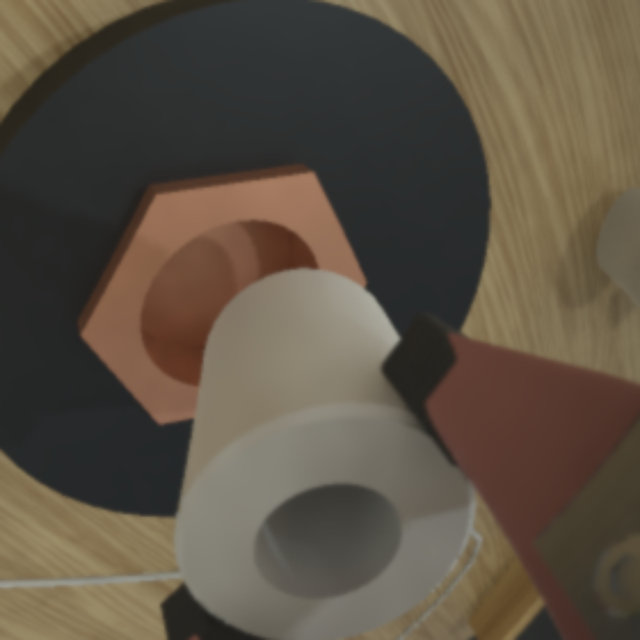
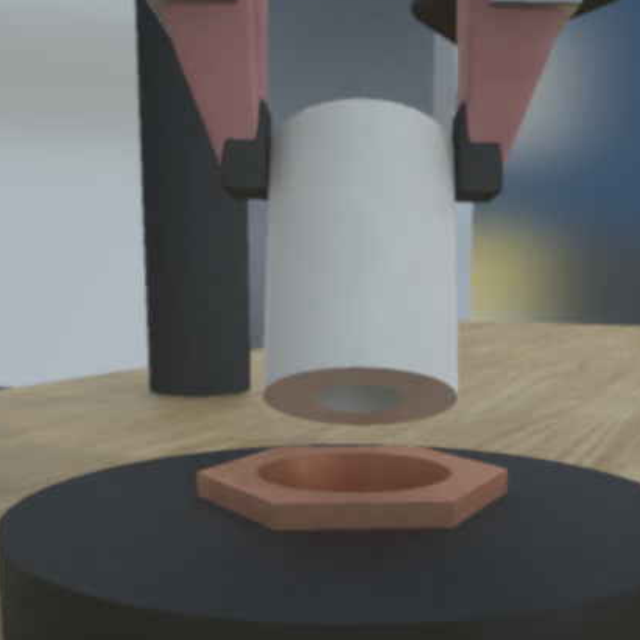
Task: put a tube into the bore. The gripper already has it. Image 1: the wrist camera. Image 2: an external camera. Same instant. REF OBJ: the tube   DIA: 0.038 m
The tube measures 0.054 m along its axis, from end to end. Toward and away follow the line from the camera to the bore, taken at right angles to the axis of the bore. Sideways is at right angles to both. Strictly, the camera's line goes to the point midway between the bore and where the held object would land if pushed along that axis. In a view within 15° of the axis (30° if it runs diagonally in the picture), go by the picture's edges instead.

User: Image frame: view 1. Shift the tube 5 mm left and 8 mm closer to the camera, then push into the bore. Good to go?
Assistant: No. Swing the tube's tail end 10° right and 23° farther from the camera, pivoting on its leading end. Then make that move, and guide it straight in.
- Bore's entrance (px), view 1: [234, 309]
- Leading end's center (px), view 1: [299, 363]
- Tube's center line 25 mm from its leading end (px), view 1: [311, 427]
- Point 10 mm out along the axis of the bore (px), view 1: [251, 336]
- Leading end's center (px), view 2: [360, 398]
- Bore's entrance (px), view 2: [354, 470]
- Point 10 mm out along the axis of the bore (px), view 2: [354, 423]
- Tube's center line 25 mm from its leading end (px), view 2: [361, 280]
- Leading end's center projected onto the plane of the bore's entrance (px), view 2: [359, 480]
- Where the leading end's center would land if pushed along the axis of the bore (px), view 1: [268, 319]
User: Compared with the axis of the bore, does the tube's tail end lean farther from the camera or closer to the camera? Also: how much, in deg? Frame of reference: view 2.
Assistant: 25° farther
